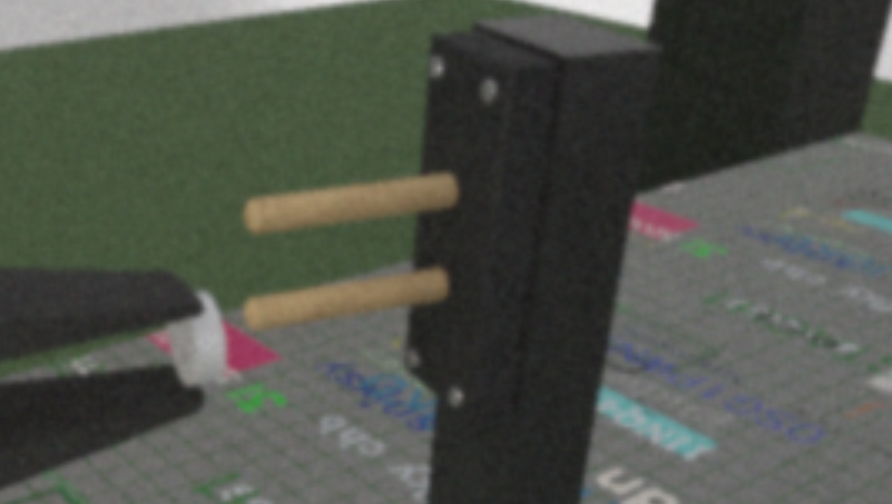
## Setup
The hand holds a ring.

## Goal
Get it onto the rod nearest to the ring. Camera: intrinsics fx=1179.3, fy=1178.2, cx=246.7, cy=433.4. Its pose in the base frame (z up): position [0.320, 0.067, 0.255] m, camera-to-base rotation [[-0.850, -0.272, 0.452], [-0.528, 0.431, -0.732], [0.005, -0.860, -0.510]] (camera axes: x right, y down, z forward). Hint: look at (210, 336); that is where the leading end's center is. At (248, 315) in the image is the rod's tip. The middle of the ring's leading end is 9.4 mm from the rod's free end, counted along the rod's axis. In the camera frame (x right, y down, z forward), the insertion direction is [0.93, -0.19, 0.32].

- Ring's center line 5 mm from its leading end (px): (187, 340)
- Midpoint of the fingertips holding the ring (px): (194, 339)
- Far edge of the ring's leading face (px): (197, 338)
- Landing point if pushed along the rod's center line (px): (253, 329)
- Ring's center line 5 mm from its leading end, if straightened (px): (187, 340)
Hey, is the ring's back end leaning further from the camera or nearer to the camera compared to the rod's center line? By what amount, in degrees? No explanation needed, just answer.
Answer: 0 degrees
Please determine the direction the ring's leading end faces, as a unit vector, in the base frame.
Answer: [-0.59, -0.81, 0.00]
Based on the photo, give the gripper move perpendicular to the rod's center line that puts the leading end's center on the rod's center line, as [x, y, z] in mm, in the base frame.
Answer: [2.5, -1.8, 1.7]
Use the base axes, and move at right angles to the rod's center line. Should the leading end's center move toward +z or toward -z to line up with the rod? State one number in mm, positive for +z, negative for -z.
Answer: 2
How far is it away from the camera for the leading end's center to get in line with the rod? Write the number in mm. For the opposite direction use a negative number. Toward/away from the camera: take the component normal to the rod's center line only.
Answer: 2
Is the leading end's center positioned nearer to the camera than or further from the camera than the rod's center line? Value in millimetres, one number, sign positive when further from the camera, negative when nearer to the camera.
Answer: -2
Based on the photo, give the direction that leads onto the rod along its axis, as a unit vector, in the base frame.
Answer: [-0.59, -0.81, 0.00]
